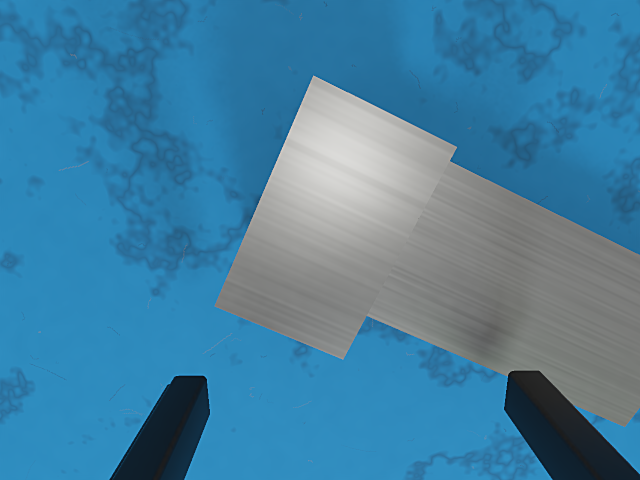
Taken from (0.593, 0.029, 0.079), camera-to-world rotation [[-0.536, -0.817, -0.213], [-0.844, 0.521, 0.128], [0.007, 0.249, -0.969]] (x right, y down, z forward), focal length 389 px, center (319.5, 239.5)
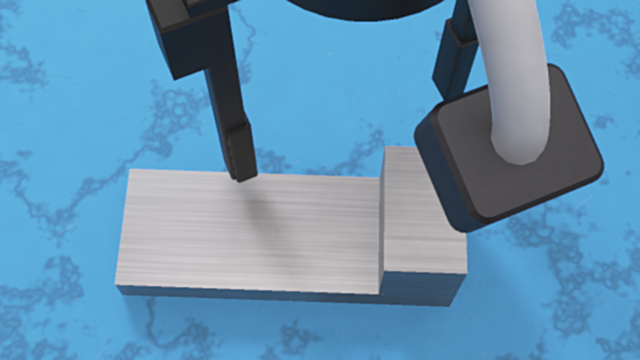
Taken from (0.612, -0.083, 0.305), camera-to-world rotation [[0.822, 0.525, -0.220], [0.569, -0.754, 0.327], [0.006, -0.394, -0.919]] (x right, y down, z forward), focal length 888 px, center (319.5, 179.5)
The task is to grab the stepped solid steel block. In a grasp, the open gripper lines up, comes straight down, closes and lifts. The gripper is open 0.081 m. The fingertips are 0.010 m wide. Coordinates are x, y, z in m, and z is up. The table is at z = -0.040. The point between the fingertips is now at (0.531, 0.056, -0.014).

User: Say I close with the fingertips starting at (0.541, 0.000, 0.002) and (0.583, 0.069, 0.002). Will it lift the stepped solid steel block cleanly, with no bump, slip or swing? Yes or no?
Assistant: No
